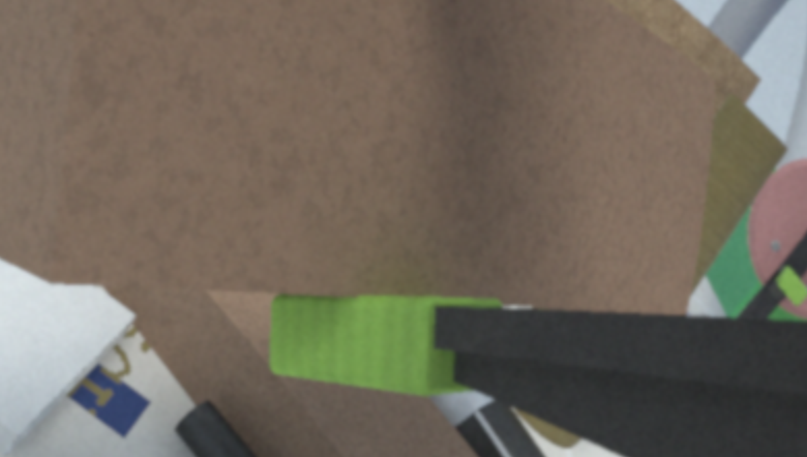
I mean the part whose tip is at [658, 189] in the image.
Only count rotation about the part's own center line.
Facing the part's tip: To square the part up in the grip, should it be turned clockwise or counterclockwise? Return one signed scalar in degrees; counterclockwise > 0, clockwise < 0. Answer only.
-12

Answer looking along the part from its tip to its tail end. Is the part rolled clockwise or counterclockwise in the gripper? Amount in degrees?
counterclockwise, 12 deg

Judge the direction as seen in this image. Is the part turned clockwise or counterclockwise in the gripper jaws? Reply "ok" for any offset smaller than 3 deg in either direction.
clockwise

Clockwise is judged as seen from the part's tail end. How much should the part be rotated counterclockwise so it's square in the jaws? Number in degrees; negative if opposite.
12
